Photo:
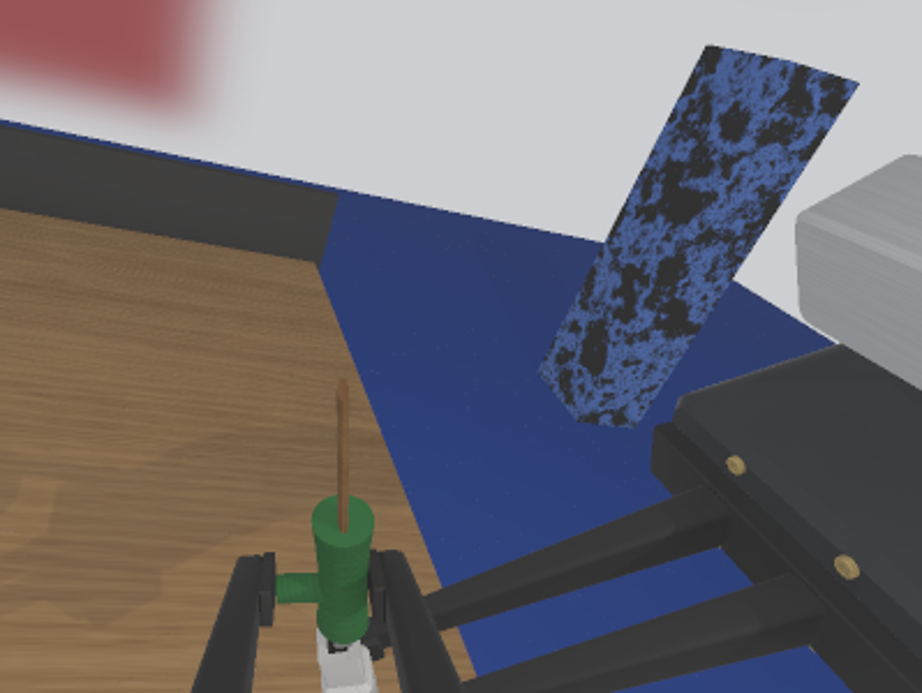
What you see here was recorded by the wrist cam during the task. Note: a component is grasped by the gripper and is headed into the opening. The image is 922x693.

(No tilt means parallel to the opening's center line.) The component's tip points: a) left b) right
a

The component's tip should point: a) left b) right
b

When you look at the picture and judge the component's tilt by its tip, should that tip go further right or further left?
The tip should go further right.

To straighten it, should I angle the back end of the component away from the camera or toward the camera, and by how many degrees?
Away from the camera, 6 degrees

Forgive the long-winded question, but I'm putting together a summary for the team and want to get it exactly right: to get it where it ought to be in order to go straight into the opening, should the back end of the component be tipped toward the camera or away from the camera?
Away

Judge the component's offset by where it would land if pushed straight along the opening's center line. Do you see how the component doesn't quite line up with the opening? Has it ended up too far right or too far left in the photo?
It's ended up too far right.

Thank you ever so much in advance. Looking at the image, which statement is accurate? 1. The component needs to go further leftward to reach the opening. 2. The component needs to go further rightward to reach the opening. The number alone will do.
1

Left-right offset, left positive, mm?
-1.4 mm
